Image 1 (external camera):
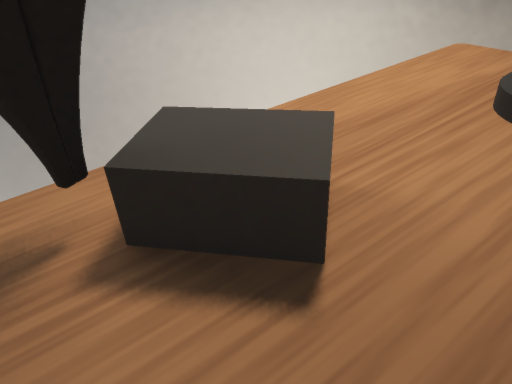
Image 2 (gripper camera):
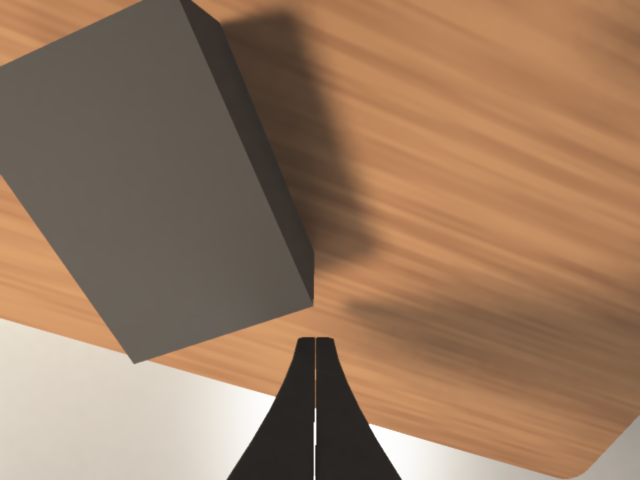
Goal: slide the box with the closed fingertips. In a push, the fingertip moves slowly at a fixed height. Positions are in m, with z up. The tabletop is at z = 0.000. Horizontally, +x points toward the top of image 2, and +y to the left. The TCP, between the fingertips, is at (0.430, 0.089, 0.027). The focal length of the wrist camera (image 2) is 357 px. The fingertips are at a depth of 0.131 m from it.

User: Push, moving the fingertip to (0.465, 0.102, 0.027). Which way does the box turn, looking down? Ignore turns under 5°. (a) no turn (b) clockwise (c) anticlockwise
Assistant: c
